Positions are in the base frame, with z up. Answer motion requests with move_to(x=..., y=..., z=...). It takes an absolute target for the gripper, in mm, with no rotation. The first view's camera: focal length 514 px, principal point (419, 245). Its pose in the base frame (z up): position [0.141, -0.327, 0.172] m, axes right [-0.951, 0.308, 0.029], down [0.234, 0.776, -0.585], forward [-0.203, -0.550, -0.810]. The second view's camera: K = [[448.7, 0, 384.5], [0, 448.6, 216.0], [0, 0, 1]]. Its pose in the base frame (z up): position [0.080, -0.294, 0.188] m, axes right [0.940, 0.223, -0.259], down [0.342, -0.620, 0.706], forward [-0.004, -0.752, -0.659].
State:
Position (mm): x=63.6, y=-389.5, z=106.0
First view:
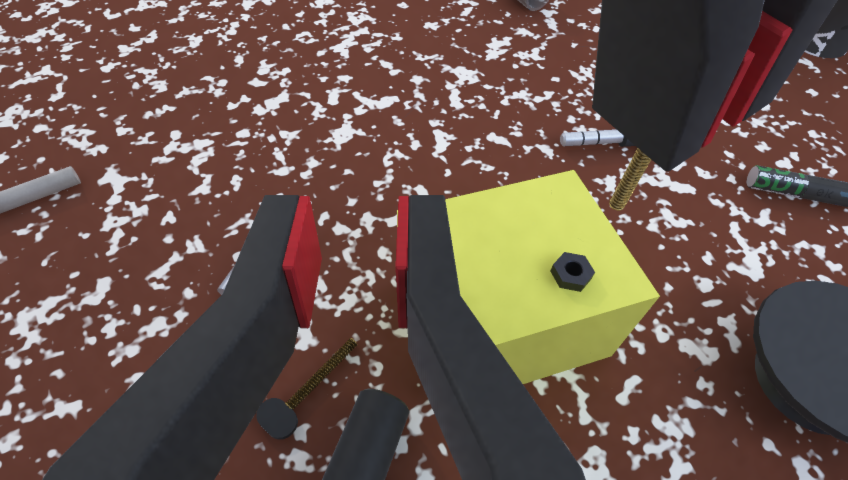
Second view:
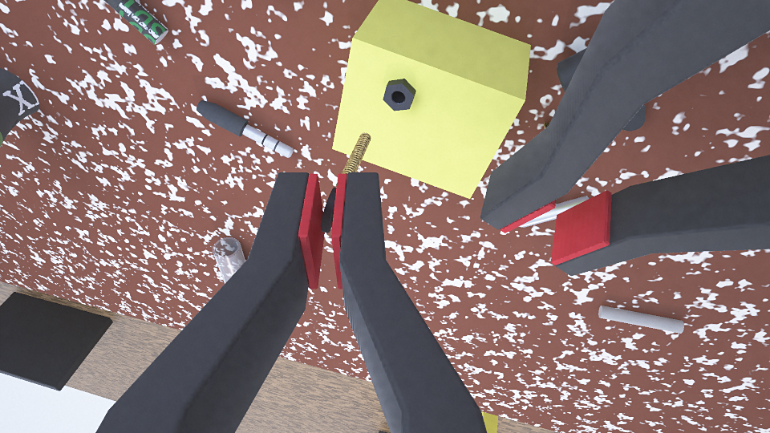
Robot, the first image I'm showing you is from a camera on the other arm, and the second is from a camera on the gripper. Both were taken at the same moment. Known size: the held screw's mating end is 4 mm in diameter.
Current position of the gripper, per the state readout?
x=63.6, y=-389.5, z=106.0

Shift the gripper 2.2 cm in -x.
move_to(x=41.6, y=-389.5, z=106.0)
